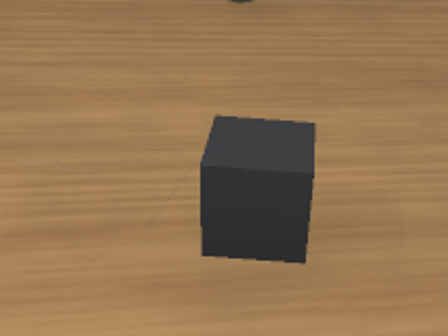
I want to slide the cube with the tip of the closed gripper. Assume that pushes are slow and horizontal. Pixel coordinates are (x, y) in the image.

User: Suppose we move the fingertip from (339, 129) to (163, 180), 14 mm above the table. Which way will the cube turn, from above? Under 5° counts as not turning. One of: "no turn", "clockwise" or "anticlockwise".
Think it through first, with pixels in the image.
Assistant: In the image, it goes mostly left.
The center of mass is at (259, 188).
The push's line passes above the center of mass.
Pushing left, above the center of mass, turns it counterclockwise.
Answer: anticlockwise
